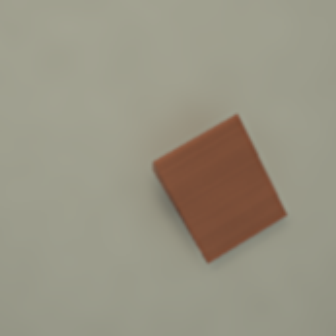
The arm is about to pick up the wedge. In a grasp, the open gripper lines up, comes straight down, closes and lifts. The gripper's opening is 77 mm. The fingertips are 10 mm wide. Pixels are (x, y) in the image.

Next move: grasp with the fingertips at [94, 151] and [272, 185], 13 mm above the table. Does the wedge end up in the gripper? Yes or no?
No
